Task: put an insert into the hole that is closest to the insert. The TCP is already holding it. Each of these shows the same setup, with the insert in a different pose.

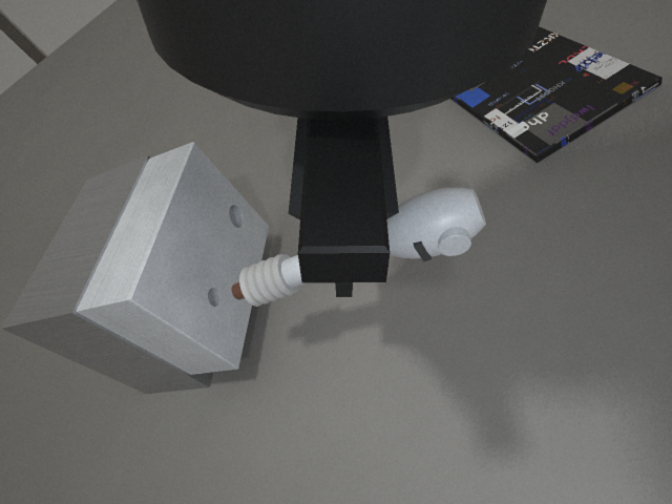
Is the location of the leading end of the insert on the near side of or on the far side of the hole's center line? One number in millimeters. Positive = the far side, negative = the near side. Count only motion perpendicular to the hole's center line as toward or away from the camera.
-3.1
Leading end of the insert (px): (237, 291)

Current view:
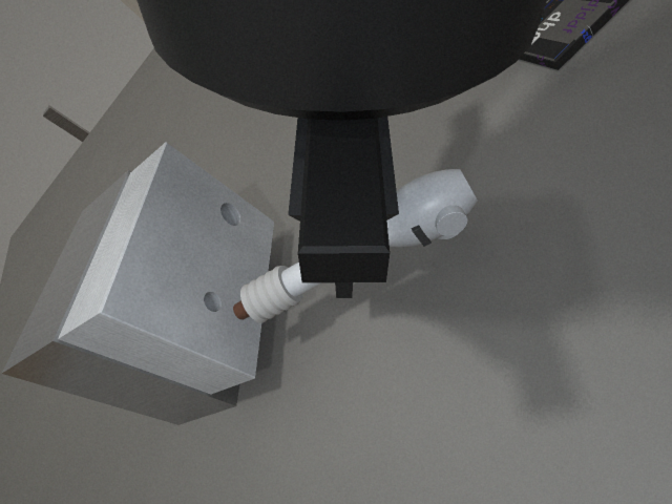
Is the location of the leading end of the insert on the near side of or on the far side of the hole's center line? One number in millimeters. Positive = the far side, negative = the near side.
6.4
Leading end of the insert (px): (239, 312)

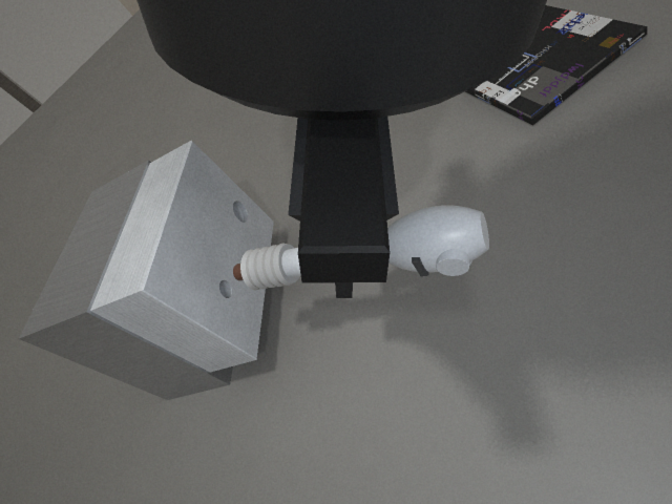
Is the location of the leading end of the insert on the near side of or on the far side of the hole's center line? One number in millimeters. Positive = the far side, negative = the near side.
-1.8
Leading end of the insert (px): (238, 272)

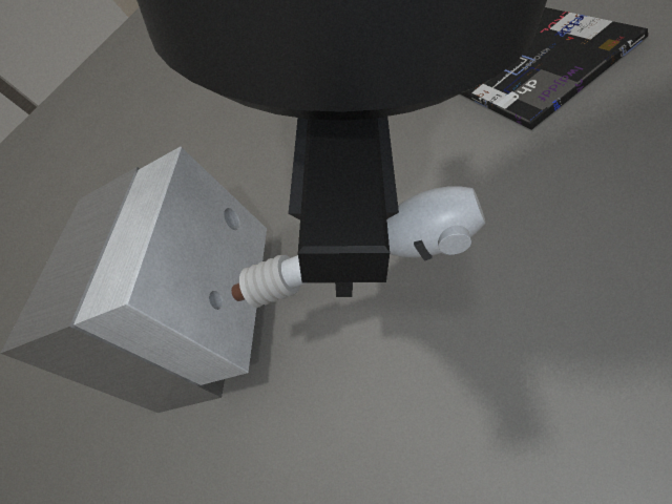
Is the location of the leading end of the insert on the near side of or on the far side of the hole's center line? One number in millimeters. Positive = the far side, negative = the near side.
-0.2
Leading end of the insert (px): (236, 293)

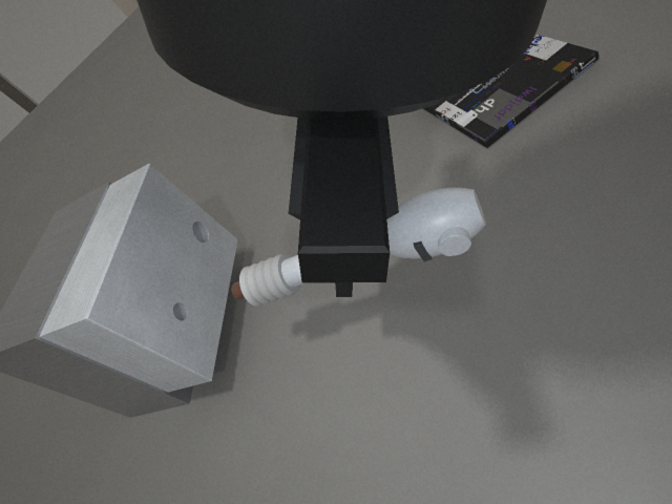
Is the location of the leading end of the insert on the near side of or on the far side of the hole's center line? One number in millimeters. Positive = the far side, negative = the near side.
0.0
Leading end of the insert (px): (237, 291)
